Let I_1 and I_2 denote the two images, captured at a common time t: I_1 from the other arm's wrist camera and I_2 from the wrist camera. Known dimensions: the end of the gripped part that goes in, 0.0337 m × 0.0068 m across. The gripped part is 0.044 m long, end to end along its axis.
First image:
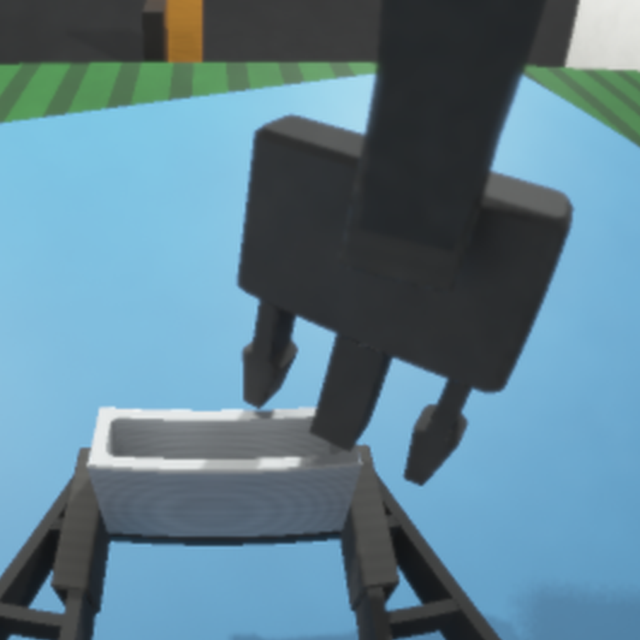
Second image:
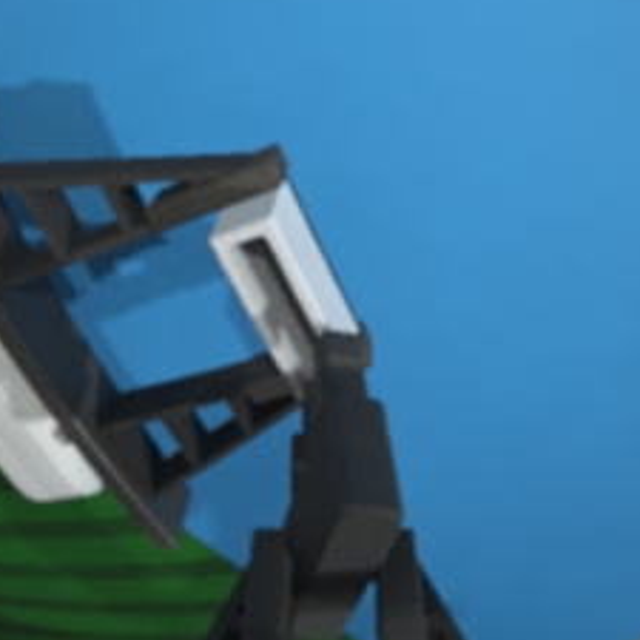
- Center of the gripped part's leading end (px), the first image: (339, 430)
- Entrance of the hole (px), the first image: (224, 439)
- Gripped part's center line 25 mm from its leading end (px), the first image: (379, 298)
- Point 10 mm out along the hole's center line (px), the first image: (224, 396)
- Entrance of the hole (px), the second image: (287, 320)
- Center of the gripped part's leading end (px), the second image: (322, 392)
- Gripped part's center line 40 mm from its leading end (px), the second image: (336, 567)
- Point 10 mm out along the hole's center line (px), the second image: (282, 351)
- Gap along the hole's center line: 1.3 mm
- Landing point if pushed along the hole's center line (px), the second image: (322, 388)
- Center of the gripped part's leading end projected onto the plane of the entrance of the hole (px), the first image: (338, 435)
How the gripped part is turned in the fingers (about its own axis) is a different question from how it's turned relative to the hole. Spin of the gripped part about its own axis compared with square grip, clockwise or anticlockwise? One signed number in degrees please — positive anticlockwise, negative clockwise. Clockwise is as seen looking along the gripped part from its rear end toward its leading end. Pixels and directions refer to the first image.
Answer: -13
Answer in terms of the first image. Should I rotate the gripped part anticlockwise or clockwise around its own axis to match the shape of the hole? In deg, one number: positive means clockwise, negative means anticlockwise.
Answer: -36
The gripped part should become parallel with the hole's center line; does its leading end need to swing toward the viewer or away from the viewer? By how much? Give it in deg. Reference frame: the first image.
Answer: Away, 3 degrees
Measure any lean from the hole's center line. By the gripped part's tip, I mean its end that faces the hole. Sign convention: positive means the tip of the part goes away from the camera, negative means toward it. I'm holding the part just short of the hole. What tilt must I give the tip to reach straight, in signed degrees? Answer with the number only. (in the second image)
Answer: 4
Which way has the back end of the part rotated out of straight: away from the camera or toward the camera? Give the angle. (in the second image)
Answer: Away from the camera, 4°
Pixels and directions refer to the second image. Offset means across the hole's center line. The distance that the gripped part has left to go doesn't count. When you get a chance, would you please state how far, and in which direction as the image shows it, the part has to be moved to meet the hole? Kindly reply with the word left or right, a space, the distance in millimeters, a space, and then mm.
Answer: left 7.8 mm
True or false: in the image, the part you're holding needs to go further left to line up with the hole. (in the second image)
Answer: True
